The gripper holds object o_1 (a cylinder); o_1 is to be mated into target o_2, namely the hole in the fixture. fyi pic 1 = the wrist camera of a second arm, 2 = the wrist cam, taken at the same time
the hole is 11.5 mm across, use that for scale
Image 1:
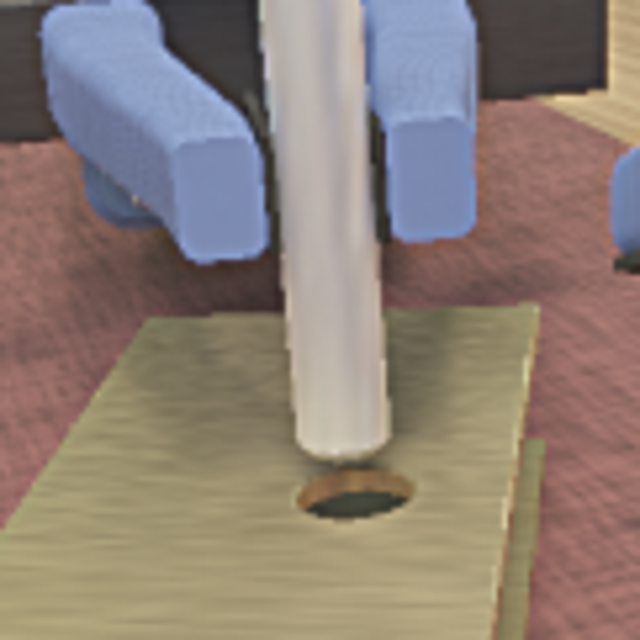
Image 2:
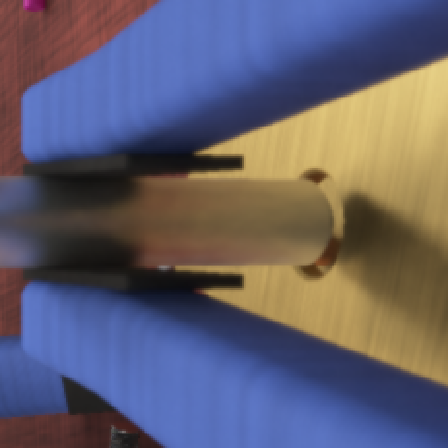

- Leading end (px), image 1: (344, 449)
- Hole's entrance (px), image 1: (355, 491)
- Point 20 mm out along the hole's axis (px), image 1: (335, 297)
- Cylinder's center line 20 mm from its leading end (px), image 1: (329, 253)
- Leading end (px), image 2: (315, 222)
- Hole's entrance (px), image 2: (312, 224)
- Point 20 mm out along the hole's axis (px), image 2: (140, 219)
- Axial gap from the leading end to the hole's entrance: 0.002 m
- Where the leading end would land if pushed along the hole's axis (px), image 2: (335, 222)
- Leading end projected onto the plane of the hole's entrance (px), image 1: (346, 471)
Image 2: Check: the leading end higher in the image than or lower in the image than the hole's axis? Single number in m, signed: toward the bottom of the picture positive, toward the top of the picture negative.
0.000
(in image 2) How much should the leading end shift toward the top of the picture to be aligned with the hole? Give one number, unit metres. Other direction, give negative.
0.000
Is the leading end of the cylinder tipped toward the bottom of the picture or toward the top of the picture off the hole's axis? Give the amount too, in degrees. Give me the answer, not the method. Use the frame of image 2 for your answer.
2 degrees up
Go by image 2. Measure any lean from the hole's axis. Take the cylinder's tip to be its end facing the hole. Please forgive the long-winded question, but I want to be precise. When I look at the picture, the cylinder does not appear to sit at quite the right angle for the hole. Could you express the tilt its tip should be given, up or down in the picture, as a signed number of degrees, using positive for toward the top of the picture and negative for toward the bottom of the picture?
-2°
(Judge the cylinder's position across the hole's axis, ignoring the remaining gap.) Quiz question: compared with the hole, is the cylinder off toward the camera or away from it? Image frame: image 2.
Toward it
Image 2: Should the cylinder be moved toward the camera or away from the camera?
away from the camera
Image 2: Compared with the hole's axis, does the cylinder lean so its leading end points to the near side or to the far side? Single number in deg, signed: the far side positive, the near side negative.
4
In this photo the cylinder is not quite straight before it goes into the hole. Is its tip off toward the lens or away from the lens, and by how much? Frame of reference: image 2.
Away from the lens, 4°
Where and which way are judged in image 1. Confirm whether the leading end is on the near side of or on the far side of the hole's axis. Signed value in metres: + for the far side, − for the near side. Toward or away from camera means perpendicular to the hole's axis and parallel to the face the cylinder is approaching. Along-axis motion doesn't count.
0.005
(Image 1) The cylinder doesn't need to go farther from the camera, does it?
No, it doesn't.
